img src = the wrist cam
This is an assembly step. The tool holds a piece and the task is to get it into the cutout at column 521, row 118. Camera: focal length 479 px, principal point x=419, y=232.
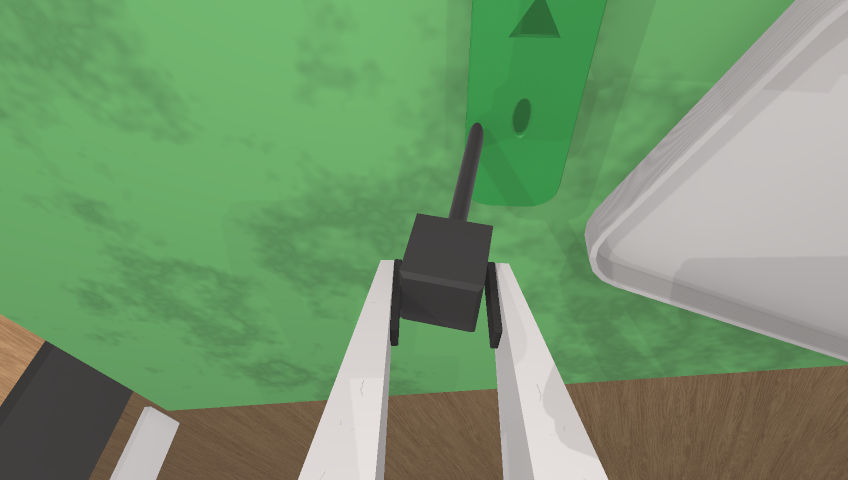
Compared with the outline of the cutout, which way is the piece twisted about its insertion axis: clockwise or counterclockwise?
It's twisted clockwise.

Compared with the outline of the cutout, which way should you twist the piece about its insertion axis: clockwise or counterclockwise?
Twist it counterclockwise.

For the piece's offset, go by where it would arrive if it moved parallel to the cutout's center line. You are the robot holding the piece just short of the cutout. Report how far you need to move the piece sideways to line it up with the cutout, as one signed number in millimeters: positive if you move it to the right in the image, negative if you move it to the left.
+13.9 mm

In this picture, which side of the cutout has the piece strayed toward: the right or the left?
It has strayed toward the left.

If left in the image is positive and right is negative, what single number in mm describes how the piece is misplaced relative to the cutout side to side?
+13.9 mm

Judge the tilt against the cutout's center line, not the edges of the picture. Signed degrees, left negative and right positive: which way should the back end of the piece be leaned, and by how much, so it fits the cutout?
+7°

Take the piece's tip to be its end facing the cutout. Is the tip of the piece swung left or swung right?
It's swung right.

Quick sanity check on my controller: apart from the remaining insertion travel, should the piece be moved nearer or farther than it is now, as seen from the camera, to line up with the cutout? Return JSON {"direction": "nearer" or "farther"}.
{"direction": "nearer"}

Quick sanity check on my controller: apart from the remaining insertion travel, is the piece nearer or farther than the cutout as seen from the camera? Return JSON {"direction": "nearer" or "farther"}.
{"direction": "farther"}

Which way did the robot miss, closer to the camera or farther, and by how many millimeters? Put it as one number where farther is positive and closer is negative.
+4.0 mm

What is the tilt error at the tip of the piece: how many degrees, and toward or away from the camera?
2° away from the camera

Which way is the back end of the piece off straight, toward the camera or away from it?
Toward the camera, by 2°.

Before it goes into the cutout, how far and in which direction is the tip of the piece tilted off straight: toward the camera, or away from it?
2° away from the camera
